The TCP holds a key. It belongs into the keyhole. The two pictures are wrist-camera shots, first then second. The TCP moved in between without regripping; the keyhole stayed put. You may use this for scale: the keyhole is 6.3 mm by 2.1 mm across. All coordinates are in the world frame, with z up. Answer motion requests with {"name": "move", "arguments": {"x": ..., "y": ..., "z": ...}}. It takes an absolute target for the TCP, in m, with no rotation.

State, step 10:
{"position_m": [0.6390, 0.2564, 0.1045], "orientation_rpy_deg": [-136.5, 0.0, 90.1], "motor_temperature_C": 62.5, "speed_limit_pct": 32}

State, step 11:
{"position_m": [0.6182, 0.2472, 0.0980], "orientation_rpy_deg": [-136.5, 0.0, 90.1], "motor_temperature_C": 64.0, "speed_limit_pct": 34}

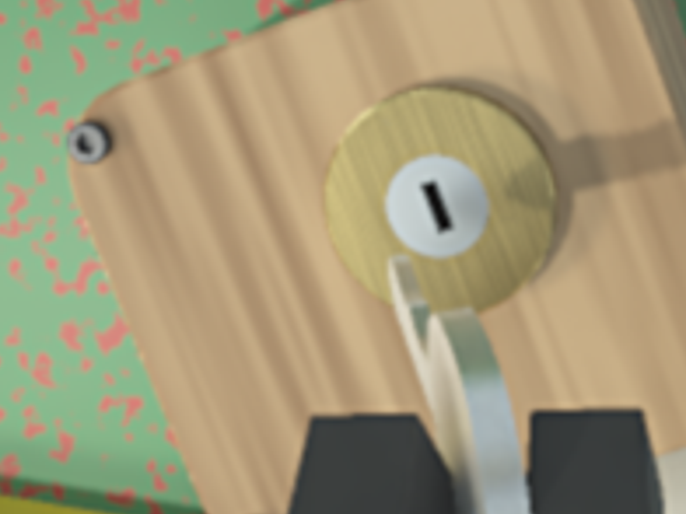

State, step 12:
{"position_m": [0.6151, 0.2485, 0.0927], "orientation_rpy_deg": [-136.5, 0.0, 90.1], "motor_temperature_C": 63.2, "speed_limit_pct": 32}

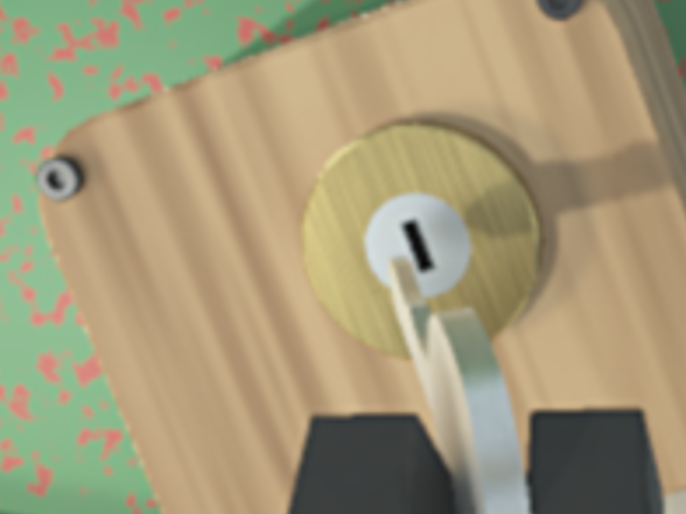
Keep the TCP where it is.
{"name": "move", "arguments": {"x": 0.6151, "y": 0.2485, "z": 0.0927}}
